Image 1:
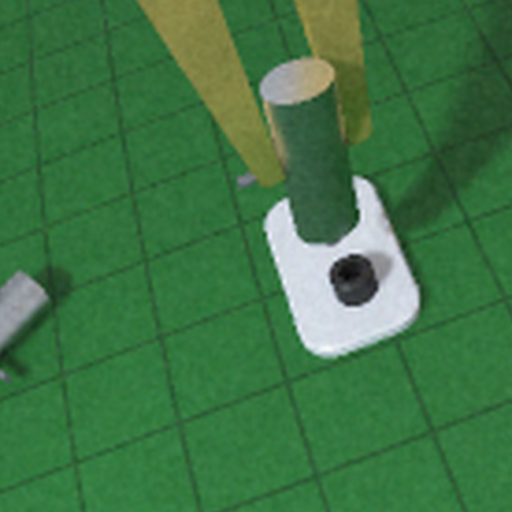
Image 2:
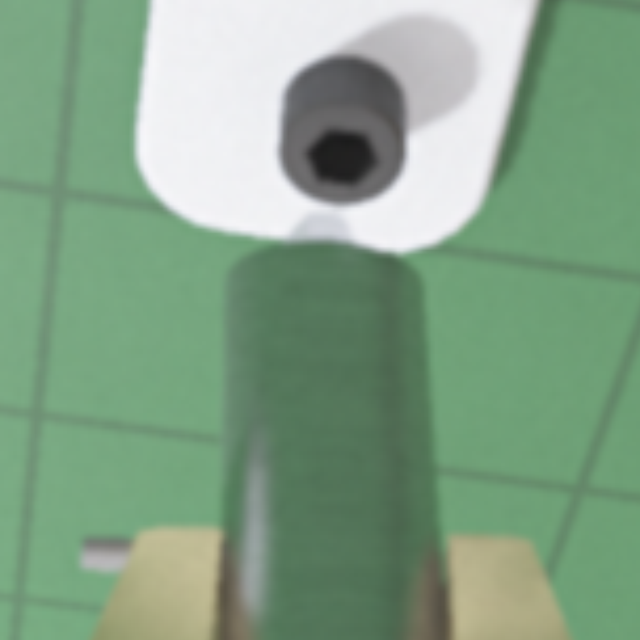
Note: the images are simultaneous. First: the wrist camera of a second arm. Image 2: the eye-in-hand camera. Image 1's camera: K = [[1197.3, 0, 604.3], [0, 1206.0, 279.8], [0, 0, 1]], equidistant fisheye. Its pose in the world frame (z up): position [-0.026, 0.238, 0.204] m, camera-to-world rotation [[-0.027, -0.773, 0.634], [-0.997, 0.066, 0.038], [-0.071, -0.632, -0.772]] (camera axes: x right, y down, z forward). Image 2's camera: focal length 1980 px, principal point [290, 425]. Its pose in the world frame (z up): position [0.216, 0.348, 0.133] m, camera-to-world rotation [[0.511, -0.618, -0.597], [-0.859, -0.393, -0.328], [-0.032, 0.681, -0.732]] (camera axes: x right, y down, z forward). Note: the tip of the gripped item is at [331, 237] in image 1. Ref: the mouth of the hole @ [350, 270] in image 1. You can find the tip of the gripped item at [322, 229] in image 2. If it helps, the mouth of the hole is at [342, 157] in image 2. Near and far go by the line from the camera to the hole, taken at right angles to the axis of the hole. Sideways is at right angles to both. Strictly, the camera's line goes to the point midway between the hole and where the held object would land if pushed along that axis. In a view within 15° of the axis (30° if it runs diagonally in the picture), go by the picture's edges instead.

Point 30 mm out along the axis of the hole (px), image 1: [316, 174]
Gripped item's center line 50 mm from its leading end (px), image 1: [297, 81]
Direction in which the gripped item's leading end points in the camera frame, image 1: [-0.06, 0.53, 0.85]
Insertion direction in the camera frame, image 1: [0.07, 0.63, 0.77]
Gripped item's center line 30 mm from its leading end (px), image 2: [332, 588]
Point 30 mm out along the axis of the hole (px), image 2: [335, 429]
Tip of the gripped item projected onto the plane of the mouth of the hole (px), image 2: [325, 144]
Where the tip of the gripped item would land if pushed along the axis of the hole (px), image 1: [342, 269]

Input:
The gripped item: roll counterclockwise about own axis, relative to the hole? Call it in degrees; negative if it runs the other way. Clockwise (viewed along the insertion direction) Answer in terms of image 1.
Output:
2

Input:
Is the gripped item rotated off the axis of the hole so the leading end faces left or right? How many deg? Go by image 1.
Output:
Left, 4°

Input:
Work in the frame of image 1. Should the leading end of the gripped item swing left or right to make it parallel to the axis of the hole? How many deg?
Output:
Right, 4°

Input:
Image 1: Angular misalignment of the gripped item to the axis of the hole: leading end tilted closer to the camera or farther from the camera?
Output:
Farther
